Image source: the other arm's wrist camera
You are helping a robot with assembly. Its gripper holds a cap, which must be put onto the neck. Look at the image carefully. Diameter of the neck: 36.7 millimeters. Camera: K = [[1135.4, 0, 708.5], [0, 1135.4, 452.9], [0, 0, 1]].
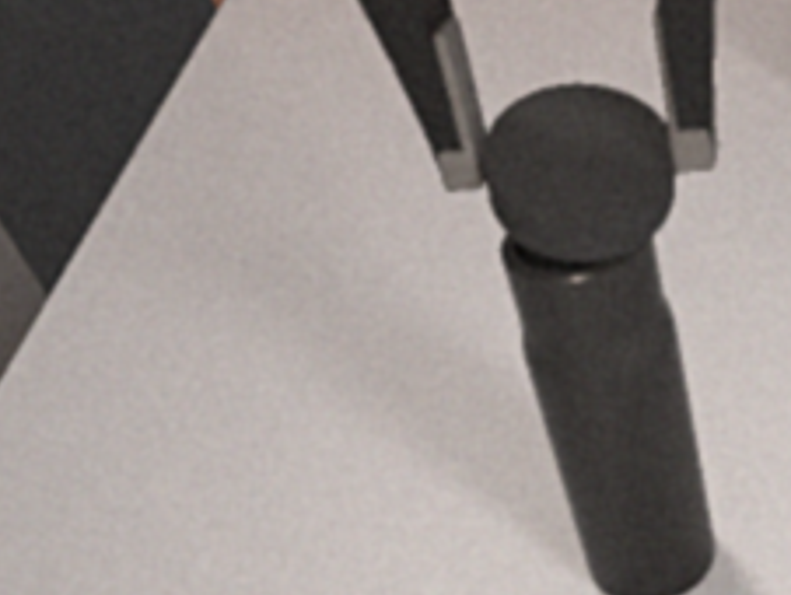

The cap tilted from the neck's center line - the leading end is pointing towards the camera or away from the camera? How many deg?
away, 19°
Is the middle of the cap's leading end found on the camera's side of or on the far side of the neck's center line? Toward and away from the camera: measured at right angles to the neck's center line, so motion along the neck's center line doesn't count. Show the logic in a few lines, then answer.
Leading end at (582,188), neck at (574,234)
Gap along the axis ≈ 14.3 mm
Pushed straight on, it lands at (594,242)
Its miss has a component of 11.6 px towards the camera
Scale that way ≈ 2.29 px/mm
Offset = 11.6 / 2.29 = 5.1 mm
Final answer: camera's side
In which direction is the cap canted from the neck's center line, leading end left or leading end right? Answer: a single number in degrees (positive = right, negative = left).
-7
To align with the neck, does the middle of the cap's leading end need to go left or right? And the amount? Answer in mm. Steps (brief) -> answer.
Leading end at (582,188), neck at (574,234)
Gap along the axis ≈ 14.3 mm
Pushed straight on, it lands at (594,242)
Its miss has a component of 17.1 px right
Scale that way ≈ 4.25 px/mm
Offset = 17.1 / 4.25 = 4.0 mm
Final answer: left, 4.0 mm
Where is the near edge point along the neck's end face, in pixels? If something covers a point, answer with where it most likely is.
(583,275)
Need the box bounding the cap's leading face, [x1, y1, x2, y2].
[487, 120, 674, 262]
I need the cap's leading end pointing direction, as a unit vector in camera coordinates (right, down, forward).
[-0.08, 0.49, 0.87]
